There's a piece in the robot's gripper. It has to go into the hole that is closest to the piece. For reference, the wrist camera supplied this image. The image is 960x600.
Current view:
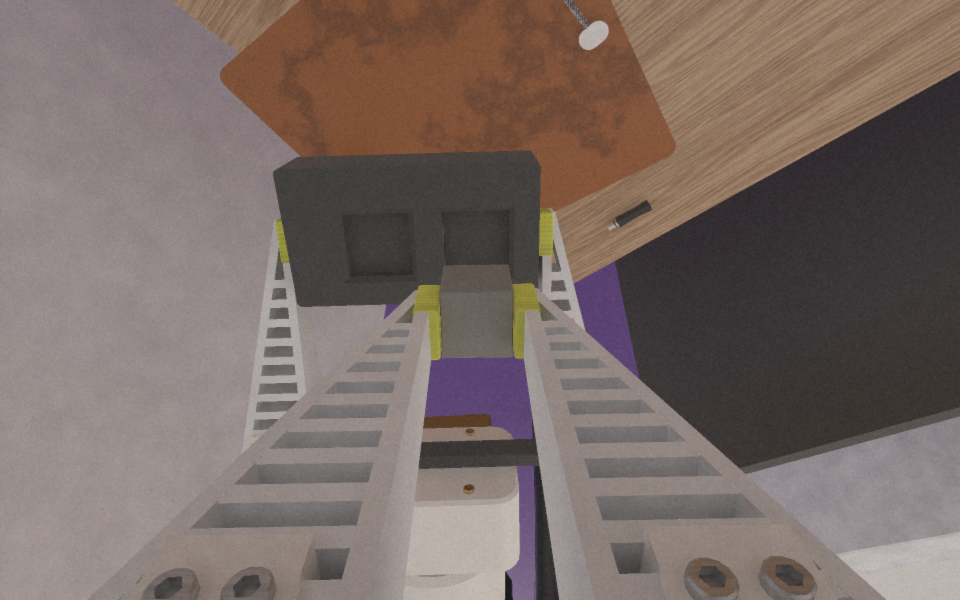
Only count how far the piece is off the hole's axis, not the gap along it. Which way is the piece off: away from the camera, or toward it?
away

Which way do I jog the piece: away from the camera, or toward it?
toward

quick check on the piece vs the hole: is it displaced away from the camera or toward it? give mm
away from the camera, 1.9 mm

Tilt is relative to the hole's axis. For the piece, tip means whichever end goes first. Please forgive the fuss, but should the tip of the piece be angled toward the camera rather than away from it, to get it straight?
Yes
